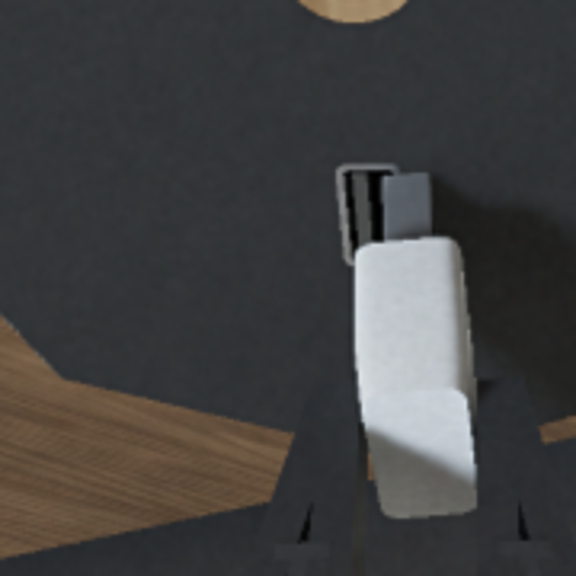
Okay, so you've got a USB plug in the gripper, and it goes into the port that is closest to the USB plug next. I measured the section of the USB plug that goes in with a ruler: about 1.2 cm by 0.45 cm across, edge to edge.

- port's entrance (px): x=371, y=216
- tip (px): x=412, y=218
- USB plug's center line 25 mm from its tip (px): x=420, y=417
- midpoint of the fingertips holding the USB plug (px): x=420, y=412
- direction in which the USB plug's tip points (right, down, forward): [-0.04, -0.78, 0.63]

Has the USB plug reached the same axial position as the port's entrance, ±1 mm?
yes
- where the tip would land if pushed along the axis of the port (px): x=412, y=216
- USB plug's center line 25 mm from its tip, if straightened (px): x=407, y=417

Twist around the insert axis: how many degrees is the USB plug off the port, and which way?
4°, counterclockwise

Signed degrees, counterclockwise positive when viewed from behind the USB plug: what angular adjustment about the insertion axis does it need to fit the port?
-4

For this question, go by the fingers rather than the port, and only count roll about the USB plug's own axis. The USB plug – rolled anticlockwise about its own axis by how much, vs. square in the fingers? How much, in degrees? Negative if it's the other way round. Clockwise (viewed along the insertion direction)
3

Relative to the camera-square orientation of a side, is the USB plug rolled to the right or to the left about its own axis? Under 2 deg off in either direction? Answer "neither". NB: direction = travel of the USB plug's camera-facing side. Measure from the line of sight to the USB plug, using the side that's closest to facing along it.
left

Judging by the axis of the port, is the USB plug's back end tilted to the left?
no

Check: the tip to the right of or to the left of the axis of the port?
right
